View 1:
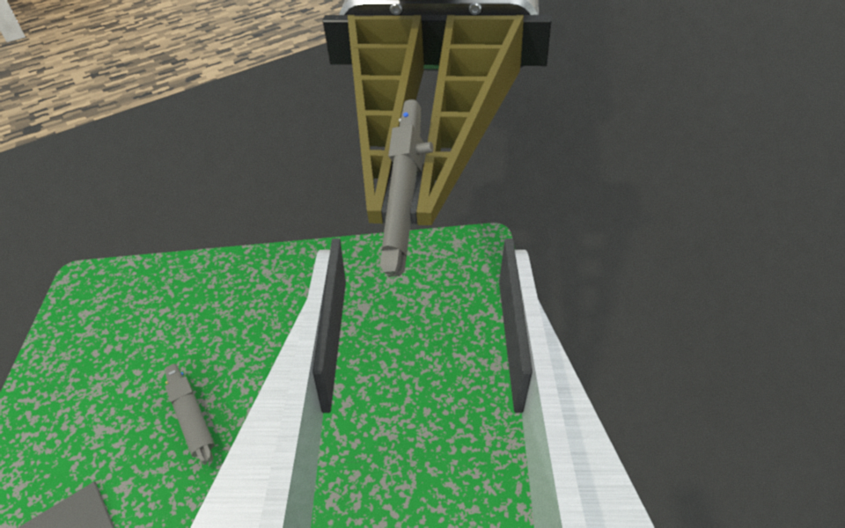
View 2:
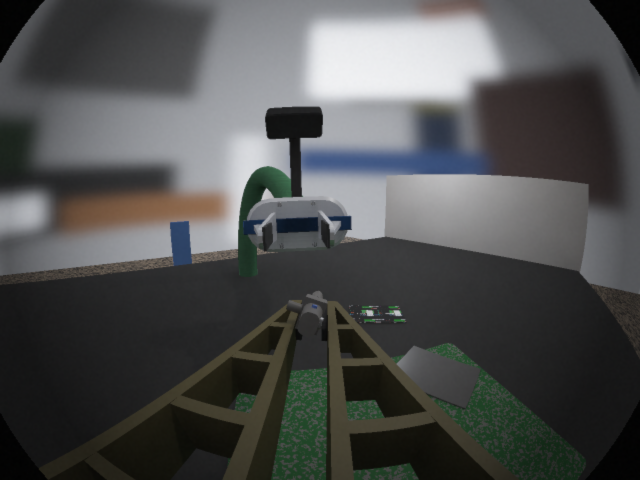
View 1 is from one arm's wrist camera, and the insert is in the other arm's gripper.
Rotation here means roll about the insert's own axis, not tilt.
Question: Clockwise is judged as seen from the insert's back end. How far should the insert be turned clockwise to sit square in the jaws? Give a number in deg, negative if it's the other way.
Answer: -17
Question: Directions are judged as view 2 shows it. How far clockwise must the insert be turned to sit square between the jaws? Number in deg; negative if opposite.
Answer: -17
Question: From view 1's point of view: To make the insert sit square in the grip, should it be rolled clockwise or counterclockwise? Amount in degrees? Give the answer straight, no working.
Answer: Clockwise, 17°
